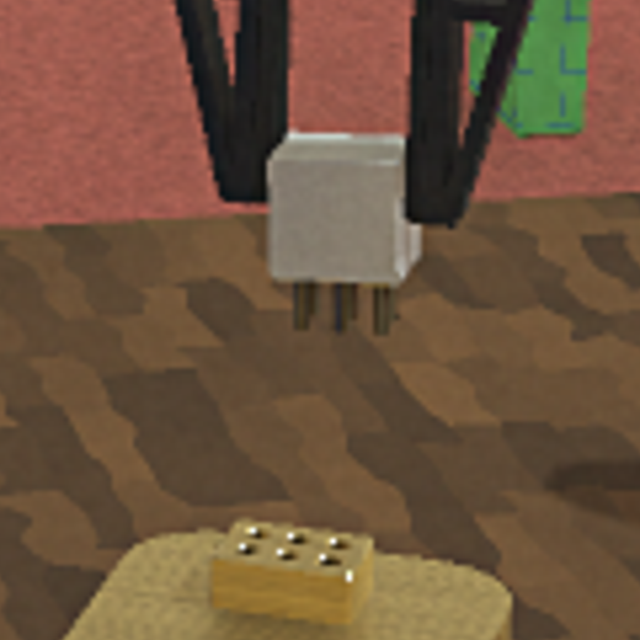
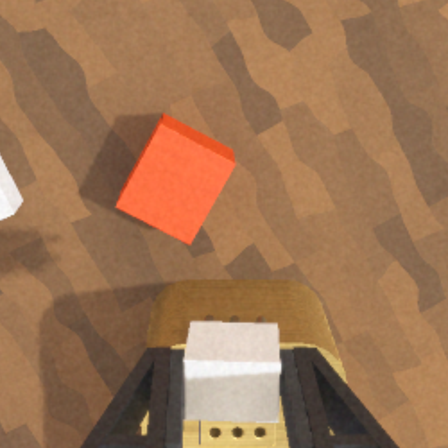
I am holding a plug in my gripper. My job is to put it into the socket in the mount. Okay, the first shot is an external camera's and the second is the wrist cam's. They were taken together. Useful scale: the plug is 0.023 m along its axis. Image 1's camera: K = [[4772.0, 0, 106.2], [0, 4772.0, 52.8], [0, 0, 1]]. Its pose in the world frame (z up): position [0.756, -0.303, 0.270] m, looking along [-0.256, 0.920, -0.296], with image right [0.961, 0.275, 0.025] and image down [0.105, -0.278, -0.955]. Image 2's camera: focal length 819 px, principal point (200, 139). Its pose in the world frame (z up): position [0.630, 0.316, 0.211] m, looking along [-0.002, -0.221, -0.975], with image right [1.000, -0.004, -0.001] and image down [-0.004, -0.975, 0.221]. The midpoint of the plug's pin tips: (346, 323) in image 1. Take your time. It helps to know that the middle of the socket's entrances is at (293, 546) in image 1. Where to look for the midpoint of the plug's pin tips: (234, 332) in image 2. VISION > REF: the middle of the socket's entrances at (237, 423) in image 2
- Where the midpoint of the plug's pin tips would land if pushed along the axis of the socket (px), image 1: (340, 453)
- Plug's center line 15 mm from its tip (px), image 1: (343, 209)
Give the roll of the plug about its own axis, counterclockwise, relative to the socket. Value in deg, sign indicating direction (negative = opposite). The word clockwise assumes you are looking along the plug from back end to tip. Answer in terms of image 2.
0
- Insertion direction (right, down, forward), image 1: [-0.03, 0.95, 0.30]
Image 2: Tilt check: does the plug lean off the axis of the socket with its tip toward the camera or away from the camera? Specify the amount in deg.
0 deg
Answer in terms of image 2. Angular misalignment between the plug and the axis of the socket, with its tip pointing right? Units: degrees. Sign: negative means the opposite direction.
+4
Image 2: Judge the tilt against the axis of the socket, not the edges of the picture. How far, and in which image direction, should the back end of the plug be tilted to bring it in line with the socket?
4° to the right
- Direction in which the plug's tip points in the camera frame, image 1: [0.04, 0.96, 0.28]
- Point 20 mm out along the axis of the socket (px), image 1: (299, 390)
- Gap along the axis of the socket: 17.4 mm
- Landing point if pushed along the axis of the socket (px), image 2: (231, 296)
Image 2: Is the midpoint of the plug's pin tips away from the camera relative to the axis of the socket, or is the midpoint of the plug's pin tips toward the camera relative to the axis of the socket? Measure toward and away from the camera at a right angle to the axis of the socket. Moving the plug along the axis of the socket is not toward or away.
Toward
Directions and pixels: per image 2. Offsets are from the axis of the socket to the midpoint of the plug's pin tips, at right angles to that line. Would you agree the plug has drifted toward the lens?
Yes
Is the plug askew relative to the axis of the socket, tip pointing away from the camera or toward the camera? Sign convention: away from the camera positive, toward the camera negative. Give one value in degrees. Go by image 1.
-1
